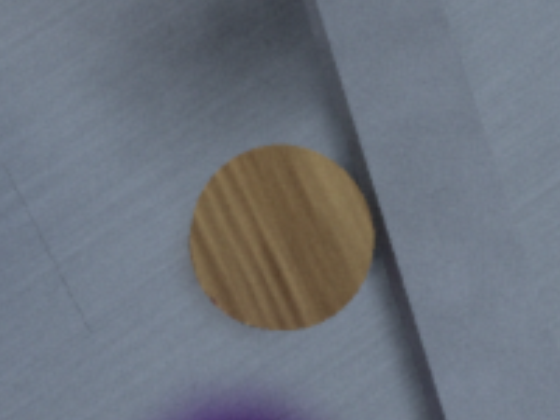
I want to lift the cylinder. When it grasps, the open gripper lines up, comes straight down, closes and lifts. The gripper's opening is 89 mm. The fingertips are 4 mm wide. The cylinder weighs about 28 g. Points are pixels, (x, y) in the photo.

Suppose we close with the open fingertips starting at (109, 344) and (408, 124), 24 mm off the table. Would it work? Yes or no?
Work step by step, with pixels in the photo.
Way in: clear.
The fingers overlap it by 9 mm from their tips.
Width at the pads: 42 mm
Once gripped, the pads press on it head-on.
Weight: about 28 g
Center of mass: (276, 240), 4 mm horizontally from the middle of where it's gripped
The pads can hold that.
Answer: Yes
